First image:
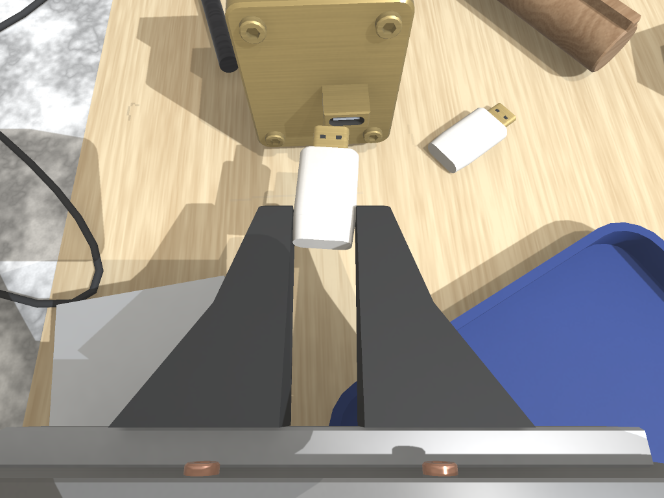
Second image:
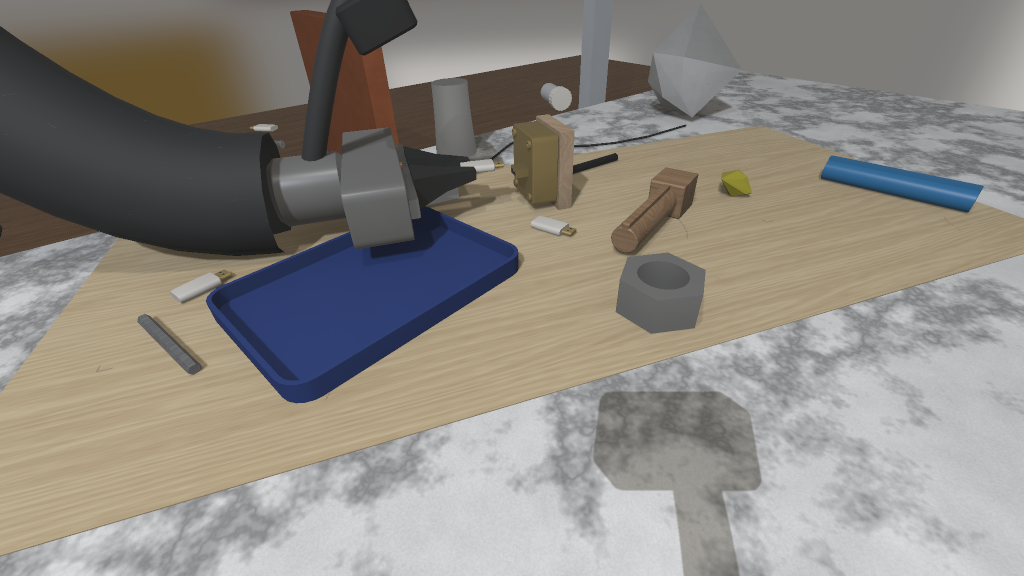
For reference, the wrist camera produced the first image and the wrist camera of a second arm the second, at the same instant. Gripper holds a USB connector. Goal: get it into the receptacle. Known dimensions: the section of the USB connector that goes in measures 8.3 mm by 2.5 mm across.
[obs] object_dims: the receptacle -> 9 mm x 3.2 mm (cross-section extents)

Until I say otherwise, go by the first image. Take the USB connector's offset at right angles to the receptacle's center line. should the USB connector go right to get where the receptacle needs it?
yes
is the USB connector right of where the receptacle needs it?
no
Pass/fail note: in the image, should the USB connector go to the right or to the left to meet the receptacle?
To the right
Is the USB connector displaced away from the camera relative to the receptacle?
No
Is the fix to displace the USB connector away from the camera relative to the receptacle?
Yes
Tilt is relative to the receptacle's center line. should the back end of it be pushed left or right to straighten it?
right
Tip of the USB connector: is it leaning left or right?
Right.
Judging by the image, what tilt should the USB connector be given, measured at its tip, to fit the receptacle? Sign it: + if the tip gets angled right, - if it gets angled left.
-7°
